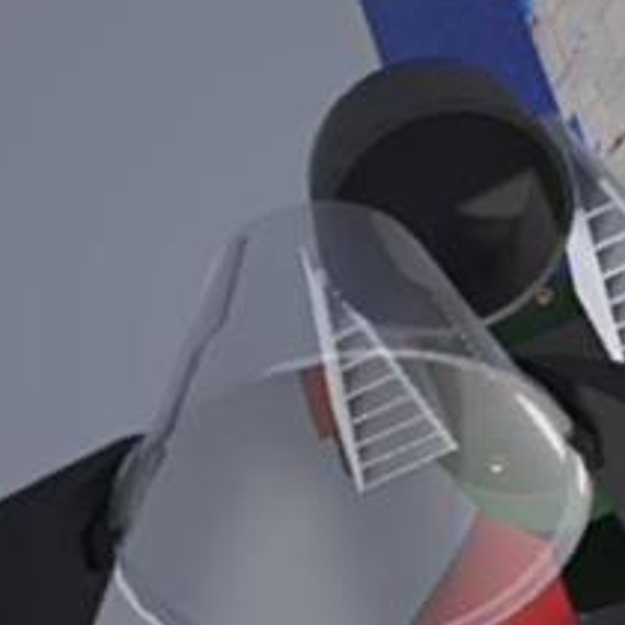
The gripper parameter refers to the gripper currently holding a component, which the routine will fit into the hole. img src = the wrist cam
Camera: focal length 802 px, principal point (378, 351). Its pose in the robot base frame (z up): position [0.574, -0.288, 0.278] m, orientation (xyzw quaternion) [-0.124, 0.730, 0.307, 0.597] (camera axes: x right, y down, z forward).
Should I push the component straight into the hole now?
No. Tilt the component's rear end 2 degrees toward the camera, pivoting on its leading end. Move the component 26.2 mm right. Then push it straight in.
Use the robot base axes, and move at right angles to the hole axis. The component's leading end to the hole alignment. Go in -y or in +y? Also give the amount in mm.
2.7 mm -y
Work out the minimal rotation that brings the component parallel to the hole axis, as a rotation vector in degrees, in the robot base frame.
[0, 0, 2]
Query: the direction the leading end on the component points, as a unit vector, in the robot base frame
[0.99, -0.04, -0.12]
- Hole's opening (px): (447, 229)
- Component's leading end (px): (321, 304)
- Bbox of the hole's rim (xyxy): [328, 111, 564, 328]
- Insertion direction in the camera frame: [-0.14, -0.58, 0.80]
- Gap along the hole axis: 11.2 mm
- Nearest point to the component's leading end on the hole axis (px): (461, 258)
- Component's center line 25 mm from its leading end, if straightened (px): (334, 391)
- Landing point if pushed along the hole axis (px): (317, 273)
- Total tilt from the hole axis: 2 degrees
